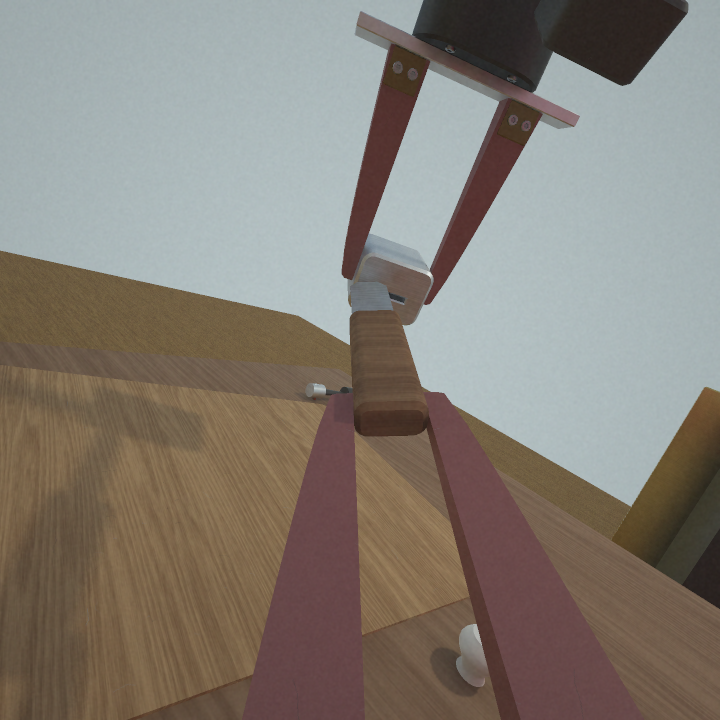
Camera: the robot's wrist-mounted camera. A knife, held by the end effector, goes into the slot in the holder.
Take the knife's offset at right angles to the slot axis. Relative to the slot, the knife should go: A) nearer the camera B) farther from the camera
B

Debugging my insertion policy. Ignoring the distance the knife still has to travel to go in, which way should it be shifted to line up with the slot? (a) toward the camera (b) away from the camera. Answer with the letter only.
b

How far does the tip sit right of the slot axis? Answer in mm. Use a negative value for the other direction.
-10.2

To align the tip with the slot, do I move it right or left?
Right

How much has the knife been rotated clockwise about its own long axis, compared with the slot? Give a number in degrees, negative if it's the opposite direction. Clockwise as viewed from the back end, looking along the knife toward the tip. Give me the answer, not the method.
-20

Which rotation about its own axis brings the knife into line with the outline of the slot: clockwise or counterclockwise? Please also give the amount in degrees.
20° clockwise

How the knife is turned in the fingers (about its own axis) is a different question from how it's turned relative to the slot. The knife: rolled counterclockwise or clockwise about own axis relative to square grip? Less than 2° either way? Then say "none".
none

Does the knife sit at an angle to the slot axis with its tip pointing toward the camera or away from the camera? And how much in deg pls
1° away
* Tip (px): x=367, y=282
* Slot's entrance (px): x=387, y=295
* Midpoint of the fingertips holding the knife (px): x=387, y=398
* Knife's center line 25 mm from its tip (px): x=370, y=298
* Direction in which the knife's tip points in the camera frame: [-0.04, -0.50, 0.87]
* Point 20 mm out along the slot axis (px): x=391, y=308
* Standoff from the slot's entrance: 1.4 mm
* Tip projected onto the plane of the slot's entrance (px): x=367, y=281
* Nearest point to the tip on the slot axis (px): x=387, y=296
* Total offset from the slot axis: 15.3 mm
